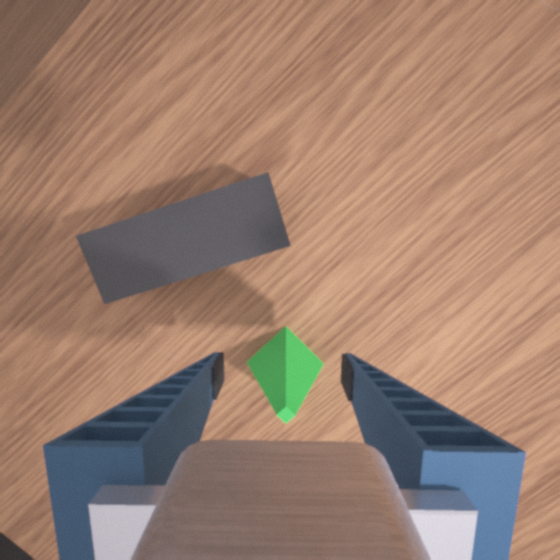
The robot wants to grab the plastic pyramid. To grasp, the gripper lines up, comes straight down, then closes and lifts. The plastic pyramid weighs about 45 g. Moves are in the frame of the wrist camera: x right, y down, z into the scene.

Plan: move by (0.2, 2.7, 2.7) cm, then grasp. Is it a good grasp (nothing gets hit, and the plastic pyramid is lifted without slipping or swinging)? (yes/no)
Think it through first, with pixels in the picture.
Open fingertips: (236, 394) and (335, 395)
Their height above the table: 4.5 cm
Way in: clear.
The fingers overlap it by 2.0 cm from their tips.
Width at the pads: 2.5 cm
Once gripped, the pads press on it about 20° from head-on.
Weight: about 45 g
Center of mass: (285, 375), 0.0 cm horizontally from the middle of where it's gripped
The pads can hold that.
Answer: yes
